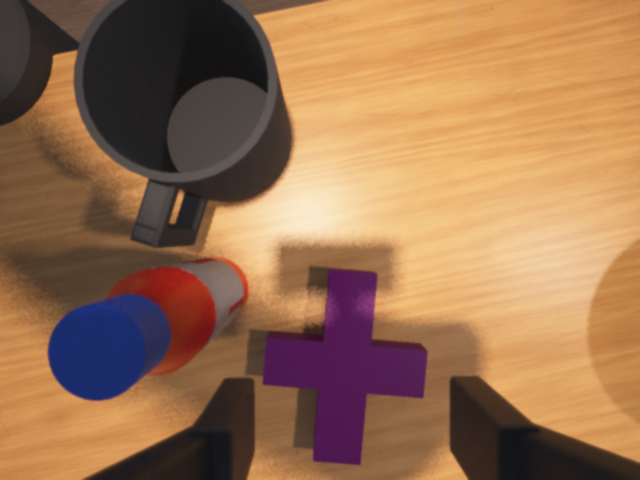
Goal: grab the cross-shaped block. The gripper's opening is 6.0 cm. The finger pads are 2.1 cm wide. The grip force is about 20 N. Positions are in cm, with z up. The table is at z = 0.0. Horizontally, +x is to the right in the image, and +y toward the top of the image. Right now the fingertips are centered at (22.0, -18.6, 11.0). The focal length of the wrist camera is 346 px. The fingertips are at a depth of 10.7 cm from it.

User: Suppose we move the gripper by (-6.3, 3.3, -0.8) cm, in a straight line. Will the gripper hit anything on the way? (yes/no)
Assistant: yes

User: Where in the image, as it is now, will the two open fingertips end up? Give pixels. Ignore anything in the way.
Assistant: (66, 305) and (249, 303)

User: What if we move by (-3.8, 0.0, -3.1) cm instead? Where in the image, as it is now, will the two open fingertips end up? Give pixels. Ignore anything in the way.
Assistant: (173, 376) and (324, 374)
